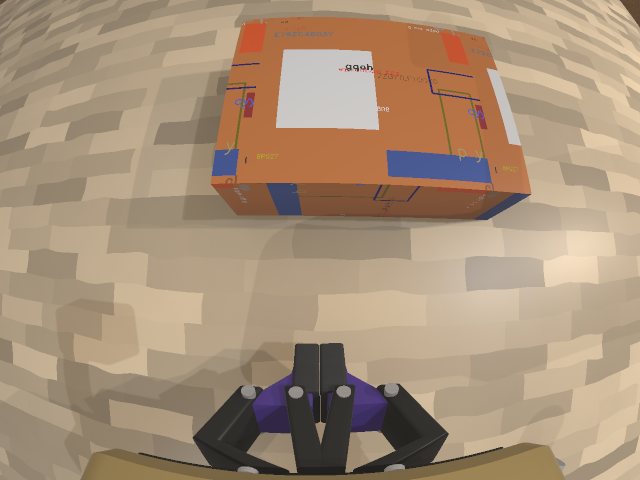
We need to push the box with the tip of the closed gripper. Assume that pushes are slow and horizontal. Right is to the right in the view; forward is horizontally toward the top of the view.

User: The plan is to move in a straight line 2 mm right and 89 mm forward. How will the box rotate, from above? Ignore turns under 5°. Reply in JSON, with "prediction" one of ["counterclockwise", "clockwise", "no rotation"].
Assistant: {"prediction": "clockwise"}

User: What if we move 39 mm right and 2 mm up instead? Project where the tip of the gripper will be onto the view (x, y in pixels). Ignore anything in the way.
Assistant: [417, 358]

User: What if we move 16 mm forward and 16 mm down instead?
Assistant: [319, 320]

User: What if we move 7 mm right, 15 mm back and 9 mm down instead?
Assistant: [335, 392]

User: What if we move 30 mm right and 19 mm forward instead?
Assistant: [394, 311]

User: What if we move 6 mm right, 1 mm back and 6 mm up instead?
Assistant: [336, 367]
